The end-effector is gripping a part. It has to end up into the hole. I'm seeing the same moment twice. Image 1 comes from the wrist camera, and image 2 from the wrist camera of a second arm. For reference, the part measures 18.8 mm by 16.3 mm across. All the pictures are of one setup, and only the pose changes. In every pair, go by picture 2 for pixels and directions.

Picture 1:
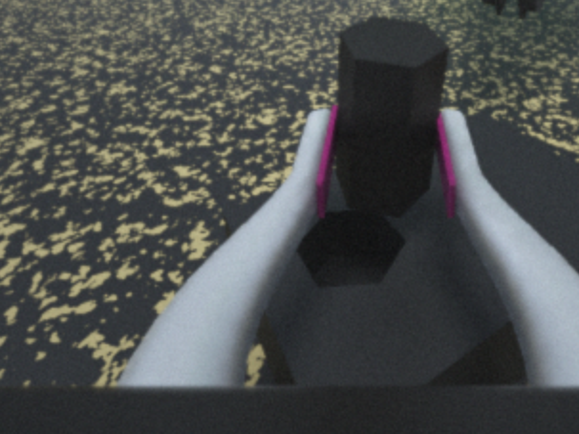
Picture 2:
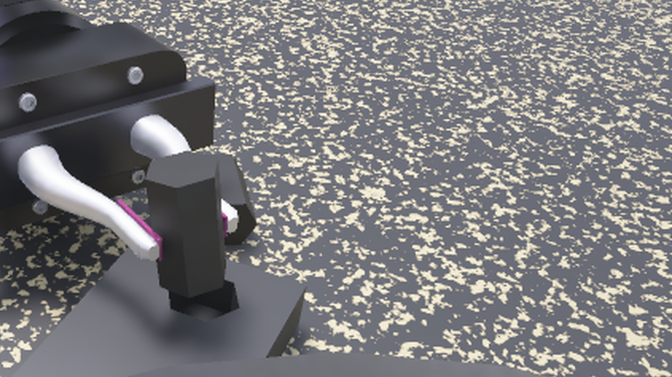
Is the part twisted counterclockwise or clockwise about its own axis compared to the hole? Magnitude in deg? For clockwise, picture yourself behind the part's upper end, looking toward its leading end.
12.2° clockwise
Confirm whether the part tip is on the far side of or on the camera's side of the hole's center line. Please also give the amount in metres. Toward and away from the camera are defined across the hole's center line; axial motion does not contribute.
0.0066 m to the camera's side
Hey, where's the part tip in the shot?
(193, 276)
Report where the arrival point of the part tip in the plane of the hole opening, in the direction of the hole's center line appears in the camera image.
(190, 310)
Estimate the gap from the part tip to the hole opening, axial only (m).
0.0118

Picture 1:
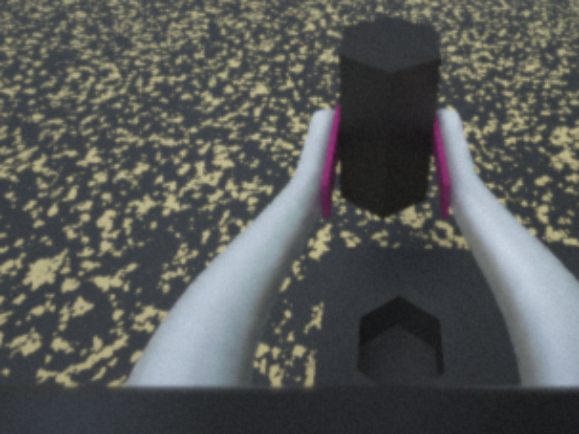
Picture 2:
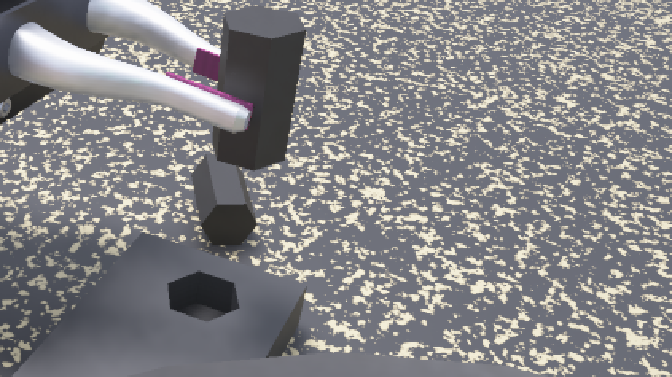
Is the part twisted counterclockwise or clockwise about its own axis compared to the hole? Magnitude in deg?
0.0°
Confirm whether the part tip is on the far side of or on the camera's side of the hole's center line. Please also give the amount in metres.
0.0033 m to the far side
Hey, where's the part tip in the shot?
(247, 150)
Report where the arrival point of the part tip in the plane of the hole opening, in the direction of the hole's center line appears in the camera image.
(230, 291)
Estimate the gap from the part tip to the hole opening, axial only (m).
0.0442

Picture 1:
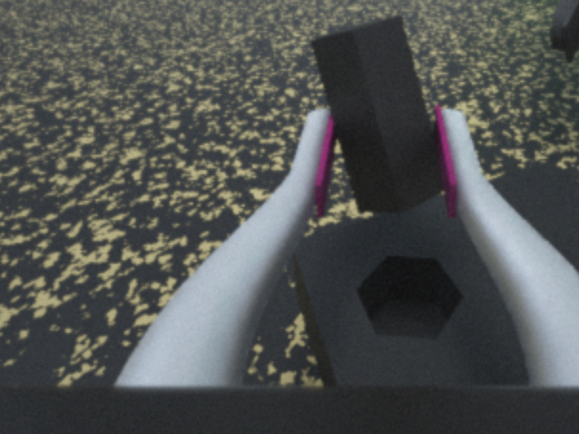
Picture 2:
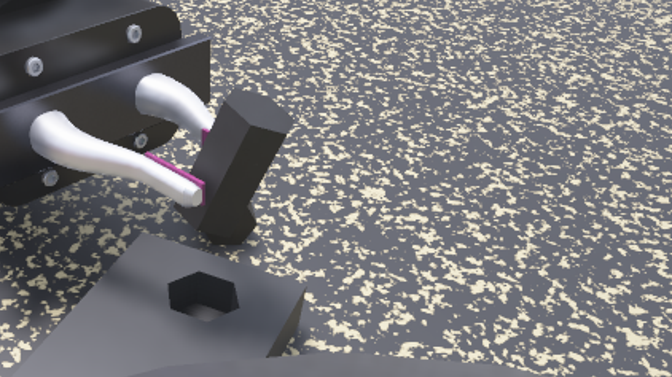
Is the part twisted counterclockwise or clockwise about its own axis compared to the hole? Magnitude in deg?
23.7° clockwise
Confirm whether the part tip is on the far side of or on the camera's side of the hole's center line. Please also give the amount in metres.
0.0020 m to the far side
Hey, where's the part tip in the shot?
(206, 214)
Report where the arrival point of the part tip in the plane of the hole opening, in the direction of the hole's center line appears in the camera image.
(199, 290)
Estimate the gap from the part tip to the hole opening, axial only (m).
0.0256
